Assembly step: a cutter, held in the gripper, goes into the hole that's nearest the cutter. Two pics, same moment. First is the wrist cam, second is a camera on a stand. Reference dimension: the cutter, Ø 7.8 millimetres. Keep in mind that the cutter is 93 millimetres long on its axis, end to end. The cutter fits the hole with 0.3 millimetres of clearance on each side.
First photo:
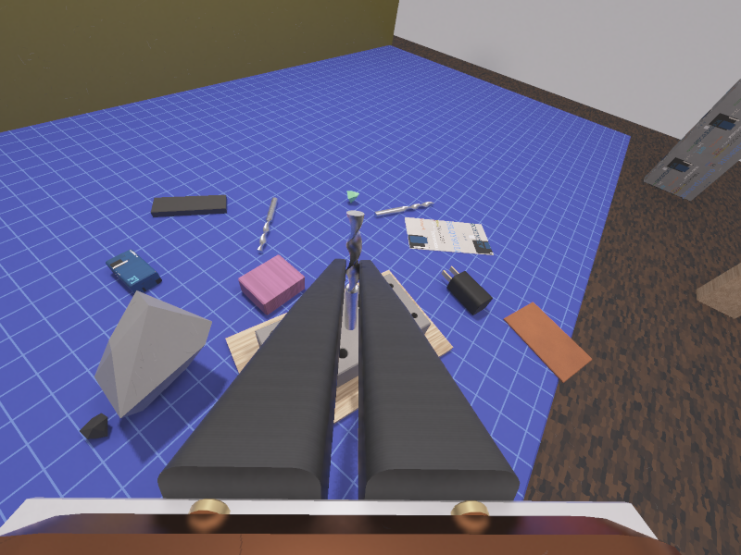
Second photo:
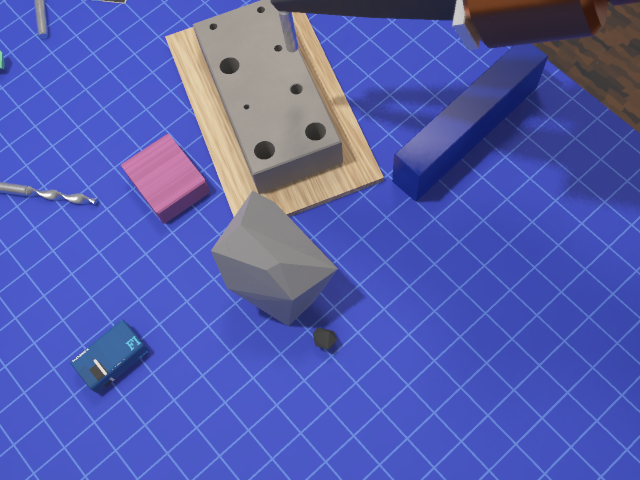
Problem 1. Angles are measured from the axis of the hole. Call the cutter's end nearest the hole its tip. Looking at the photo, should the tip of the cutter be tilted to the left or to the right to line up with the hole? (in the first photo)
To the left.
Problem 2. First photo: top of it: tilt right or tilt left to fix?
right
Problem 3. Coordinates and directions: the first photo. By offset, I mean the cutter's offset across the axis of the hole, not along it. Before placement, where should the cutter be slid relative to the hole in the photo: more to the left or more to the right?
It should be slid more to the left.
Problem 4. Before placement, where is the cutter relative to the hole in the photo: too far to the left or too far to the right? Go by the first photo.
It's too far to the right.
